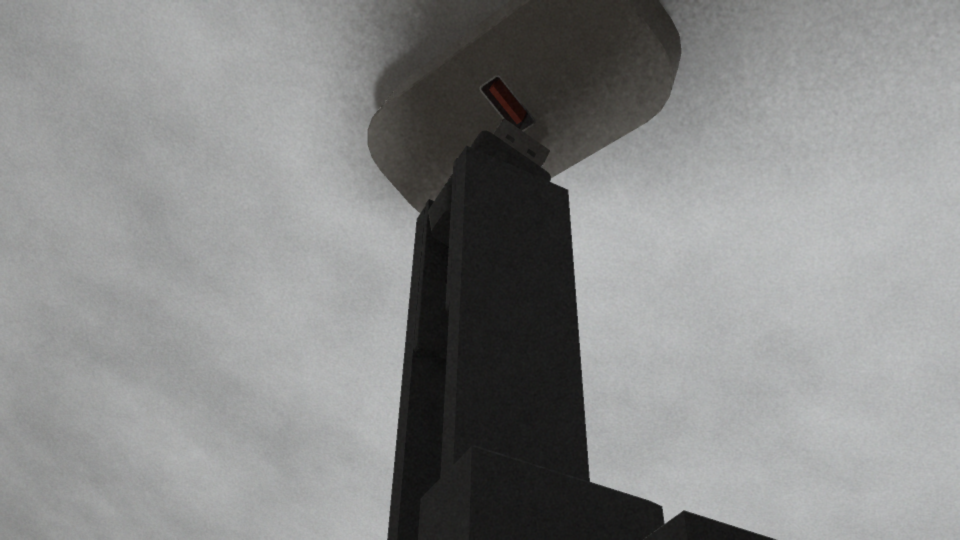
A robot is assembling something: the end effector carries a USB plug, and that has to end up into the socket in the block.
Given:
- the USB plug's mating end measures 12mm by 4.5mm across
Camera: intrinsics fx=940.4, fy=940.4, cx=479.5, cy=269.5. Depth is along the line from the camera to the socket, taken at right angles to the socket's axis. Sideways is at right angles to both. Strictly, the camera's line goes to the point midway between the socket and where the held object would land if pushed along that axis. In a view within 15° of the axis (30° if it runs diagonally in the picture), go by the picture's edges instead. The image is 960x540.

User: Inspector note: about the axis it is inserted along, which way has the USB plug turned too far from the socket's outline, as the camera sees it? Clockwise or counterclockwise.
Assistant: counterclockwise
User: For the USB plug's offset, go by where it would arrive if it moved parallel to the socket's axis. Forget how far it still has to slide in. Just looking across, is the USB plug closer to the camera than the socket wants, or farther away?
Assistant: farther away
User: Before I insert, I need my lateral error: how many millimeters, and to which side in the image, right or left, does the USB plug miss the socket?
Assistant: 6 mm, right
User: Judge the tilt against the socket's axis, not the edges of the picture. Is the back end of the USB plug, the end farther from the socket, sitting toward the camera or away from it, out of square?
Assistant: Toward the camera
